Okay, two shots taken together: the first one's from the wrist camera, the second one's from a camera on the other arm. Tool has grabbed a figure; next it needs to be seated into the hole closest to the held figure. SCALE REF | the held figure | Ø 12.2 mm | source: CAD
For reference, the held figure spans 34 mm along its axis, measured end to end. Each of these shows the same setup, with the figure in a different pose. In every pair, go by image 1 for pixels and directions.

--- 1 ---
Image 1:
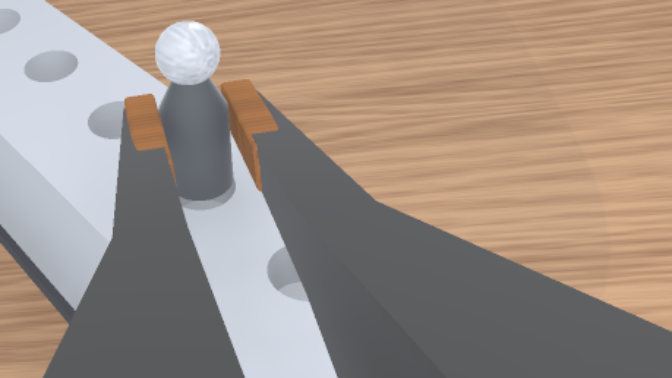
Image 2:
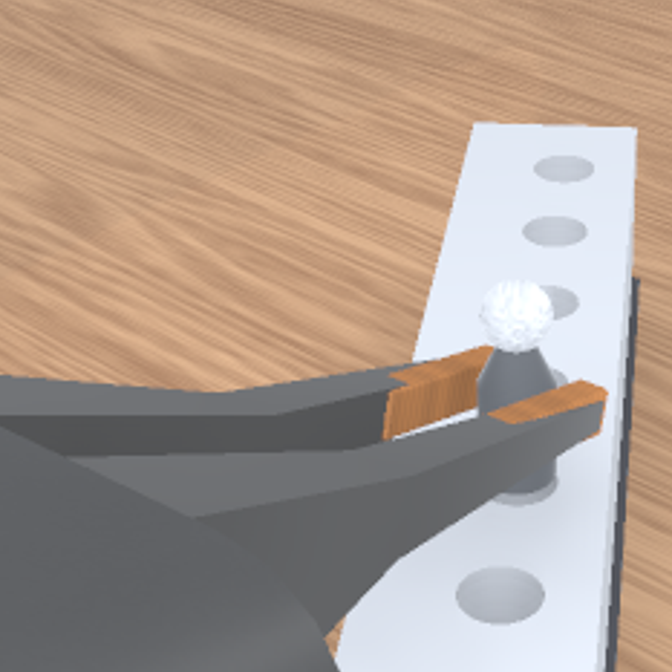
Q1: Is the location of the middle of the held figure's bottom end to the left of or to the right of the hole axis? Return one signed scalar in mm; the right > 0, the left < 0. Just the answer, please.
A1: 0.0
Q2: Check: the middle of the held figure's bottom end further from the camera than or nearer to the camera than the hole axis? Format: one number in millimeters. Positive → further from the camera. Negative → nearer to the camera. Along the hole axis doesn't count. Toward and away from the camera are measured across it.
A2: 0.0
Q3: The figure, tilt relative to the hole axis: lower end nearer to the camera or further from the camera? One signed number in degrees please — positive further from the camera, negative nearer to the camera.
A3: 0
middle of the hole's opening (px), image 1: (200, 186)
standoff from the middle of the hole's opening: 1.5 mm

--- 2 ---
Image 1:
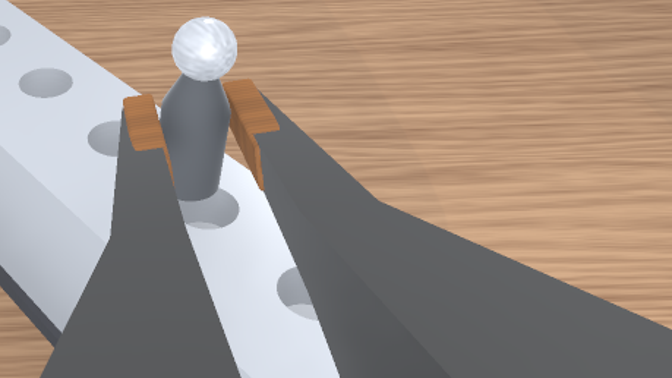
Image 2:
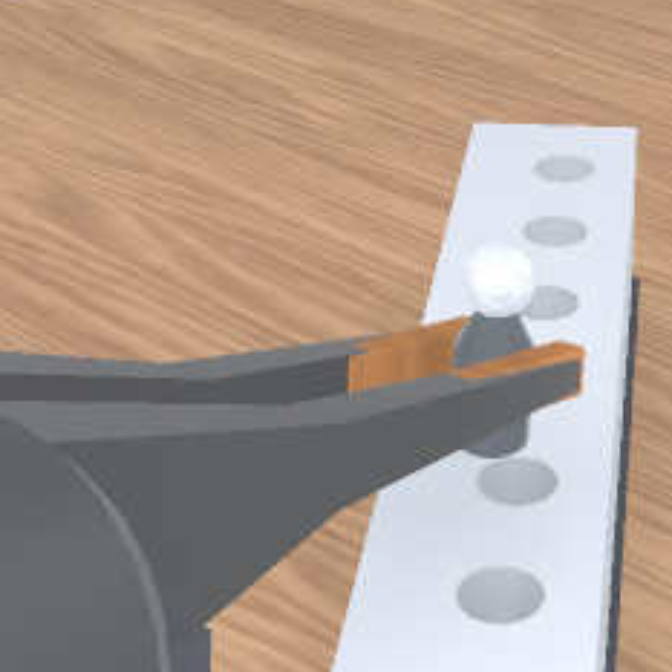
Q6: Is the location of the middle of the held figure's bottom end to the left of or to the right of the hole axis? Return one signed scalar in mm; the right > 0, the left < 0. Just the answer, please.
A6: -3.9
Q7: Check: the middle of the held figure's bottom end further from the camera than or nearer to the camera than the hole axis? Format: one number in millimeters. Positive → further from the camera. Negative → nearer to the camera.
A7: -2.3
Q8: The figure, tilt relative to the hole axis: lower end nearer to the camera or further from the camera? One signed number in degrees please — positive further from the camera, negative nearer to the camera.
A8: -1
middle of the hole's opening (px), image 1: (205, 206)
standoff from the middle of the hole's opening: 7.6 mm

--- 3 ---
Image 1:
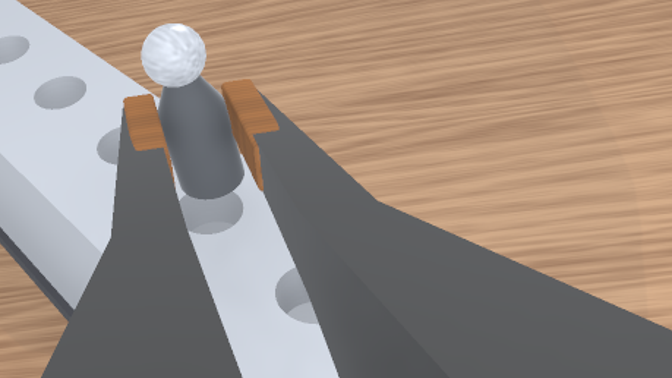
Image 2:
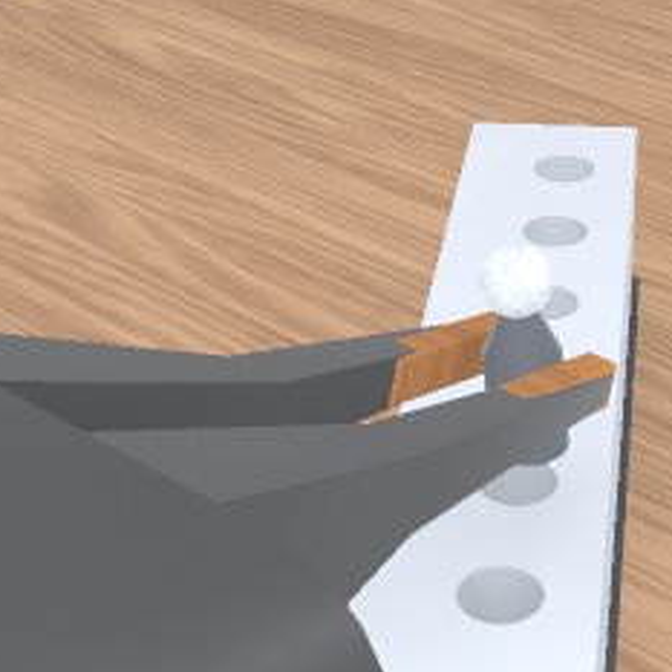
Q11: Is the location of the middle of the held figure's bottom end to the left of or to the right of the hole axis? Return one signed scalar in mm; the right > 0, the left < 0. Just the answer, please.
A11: +1.7
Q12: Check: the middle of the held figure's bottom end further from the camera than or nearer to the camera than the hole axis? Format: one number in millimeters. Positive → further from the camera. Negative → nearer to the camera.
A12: +1.2
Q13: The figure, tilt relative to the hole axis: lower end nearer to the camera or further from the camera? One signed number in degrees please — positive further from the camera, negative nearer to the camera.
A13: 0
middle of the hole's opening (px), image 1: (208, 209)
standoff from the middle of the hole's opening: 6.6 mm

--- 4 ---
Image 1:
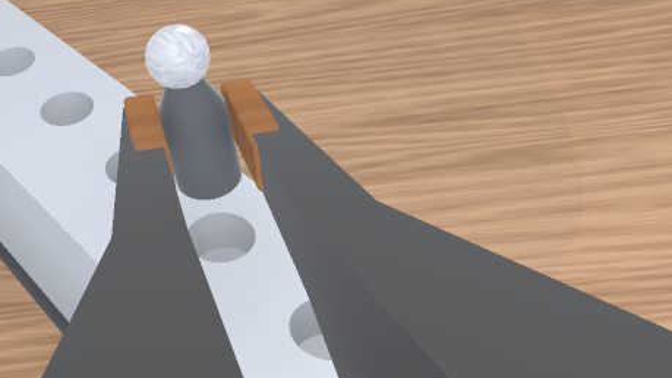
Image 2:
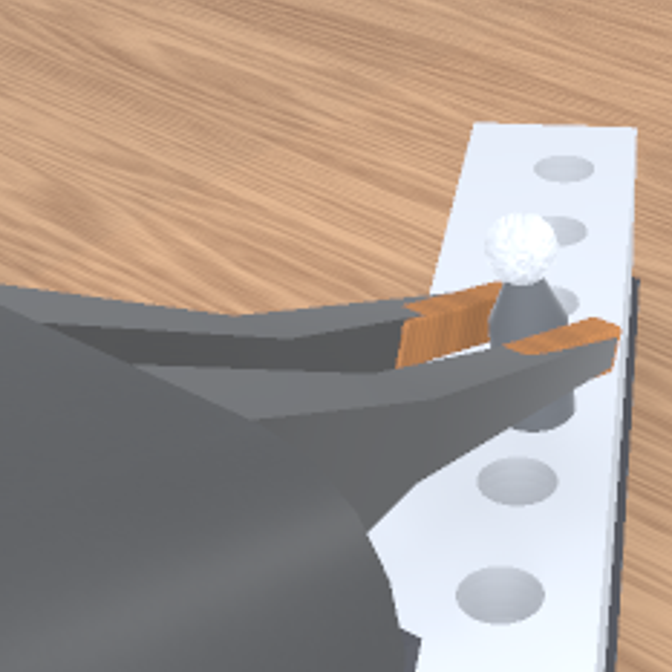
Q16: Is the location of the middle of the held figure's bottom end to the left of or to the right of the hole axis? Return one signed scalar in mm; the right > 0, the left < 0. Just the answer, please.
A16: -0.7
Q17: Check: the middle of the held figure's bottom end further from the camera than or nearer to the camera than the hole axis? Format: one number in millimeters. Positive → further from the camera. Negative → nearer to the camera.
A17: +5.7
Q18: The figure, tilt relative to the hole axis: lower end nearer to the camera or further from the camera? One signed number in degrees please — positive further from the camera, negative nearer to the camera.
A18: +1
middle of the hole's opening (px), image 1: (220, 236)
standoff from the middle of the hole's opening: 9.7 mm
